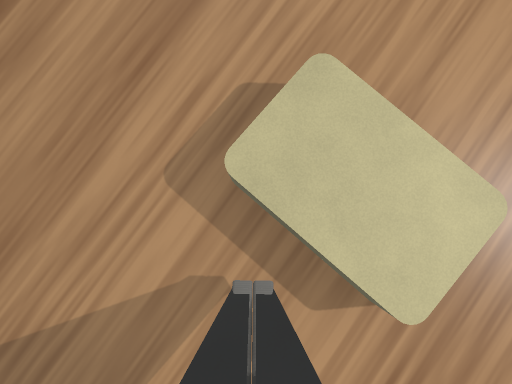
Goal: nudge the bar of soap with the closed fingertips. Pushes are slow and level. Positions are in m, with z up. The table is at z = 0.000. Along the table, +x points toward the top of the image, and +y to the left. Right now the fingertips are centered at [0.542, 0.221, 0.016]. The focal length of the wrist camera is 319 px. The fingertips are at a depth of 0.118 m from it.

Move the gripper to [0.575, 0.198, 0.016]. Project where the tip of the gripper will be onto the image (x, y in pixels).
[313, 200]

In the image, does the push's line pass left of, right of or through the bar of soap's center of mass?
Left of it

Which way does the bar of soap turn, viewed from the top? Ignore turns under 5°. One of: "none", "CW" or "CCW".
CW

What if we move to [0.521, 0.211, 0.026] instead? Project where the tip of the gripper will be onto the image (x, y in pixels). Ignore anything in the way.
[281, 357]

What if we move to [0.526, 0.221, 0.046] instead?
[252, 369]
